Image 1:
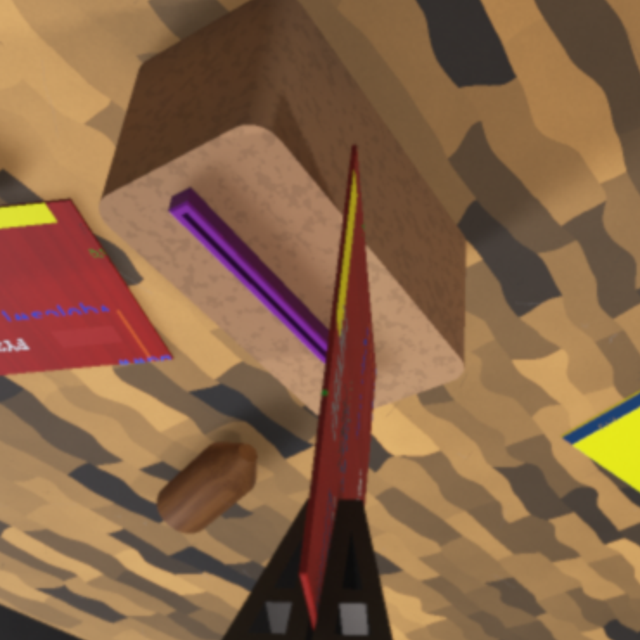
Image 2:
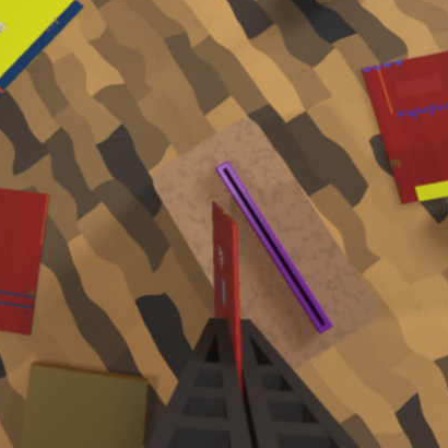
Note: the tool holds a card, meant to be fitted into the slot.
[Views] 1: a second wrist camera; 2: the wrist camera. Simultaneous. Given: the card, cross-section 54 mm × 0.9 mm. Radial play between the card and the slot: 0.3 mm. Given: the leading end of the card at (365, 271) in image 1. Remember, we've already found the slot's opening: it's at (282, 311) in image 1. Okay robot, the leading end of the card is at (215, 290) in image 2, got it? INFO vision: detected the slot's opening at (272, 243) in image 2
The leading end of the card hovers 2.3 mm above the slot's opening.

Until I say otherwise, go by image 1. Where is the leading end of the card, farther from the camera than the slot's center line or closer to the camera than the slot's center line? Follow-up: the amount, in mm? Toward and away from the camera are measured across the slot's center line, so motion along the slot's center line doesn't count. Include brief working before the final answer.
Leading end at (365, 271), slot at (282, 311)
Gap along the axis ≈ 2.3 mm
Pushed straight in, it lands at (366, 263)
Its miss has a component of 63.6 px closer to the camera
Scale that way ≈ 3.68 px/mm
Offset = 63.6 / 3.68 = 17.3 mm
=> Closer, 17.3 mm
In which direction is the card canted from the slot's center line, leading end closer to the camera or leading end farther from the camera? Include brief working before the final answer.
Leading end at (365, 271)
50 mm back along its center line: (345, 476)
If it were straight, that would be at (346, 483)
The difference has a component of 6.6 px closer to the camera
At about 3.42 px/mm, that's 6.6 / 3.42 = 1.9 mm
Its rear end leans asin(1.9 / 50) = 2° that way, so its leading end points farther from the camera
=> Farther
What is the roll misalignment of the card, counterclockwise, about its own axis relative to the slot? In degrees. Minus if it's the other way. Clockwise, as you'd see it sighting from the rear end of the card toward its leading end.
-31
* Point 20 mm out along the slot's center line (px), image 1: (271, 386)
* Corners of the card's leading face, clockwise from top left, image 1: (352, 151), (357, 151), (376, 366), (371, 365)
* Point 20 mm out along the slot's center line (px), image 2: (281, 249)
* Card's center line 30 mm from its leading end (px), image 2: (221, 312)
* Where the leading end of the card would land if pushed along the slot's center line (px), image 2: (215, 289)
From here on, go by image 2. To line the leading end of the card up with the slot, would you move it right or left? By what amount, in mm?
Right, 18.3 mm
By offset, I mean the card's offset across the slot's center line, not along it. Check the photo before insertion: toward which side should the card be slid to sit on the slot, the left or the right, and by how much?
The right, 18.3 mm
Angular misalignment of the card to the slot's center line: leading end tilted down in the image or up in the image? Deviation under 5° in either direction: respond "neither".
neither
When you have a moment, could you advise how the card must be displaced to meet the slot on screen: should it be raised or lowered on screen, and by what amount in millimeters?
Raised, 13.8 mm
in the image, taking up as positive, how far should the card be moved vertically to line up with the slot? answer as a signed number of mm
+13.8 mm
